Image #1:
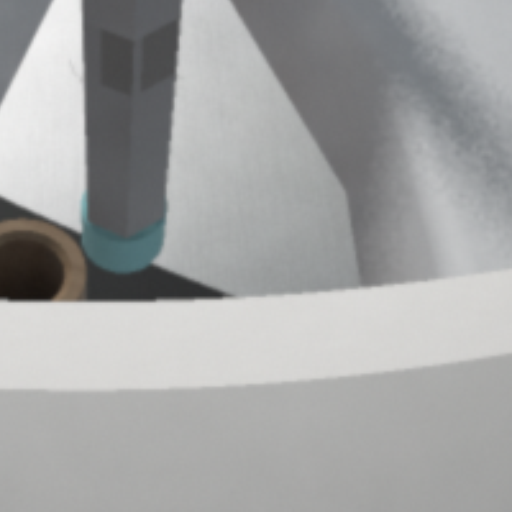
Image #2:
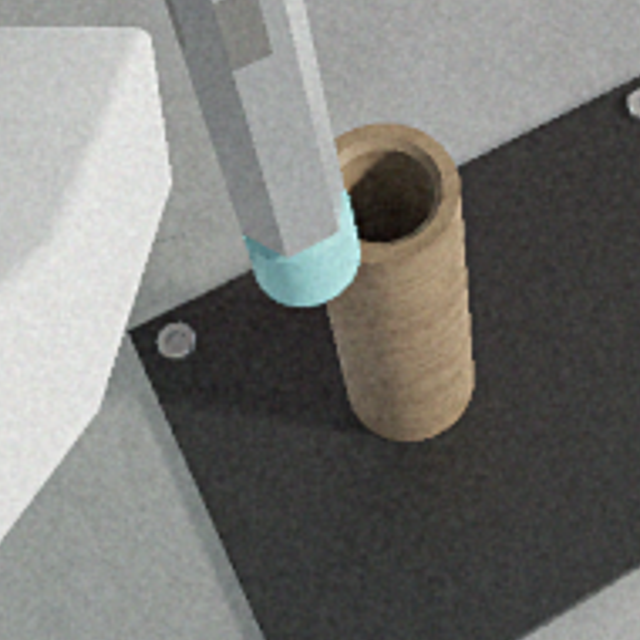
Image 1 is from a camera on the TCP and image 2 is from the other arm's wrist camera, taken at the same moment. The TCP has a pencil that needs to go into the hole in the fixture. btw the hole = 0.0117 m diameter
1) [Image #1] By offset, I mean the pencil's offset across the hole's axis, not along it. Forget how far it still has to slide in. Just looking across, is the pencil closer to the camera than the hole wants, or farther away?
farther away
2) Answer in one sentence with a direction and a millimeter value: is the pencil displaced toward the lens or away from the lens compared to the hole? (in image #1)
It is displaced 0.8 mm away from the lens.
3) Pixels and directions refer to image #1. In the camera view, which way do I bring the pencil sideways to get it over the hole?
To the left
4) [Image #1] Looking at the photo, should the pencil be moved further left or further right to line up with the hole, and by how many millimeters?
Further left, 13.6 mm
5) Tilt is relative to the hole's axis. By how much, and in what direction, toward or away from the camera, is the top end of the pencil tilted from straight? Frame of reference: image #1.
2° toward the camera
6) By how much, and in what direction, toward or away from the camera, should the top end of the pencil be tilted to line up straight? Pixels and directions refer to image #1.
2° away from the camera
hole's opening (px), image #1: [21, 271]
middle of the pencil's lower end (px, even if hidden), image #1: [122, 240]
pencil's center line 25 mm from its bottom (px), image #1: [126, 144]
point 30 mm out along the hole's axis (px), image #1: [11, 155]
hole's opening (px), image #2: [381, 190]
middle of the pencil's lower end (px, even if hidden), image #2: [308, 262]
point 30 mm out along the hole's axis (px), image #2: [358, 41]
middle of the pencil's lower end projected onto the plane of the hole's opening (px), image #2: [315, 292]
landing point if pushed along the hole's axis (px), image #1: [121, 265]
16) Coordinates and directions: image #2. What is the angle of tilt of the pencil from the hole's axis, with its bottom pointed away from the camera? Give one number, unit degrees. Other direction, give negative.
-2
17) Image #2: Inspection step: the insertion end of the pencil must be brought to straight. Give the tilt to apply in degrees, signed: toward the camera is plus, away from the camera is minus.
-2°
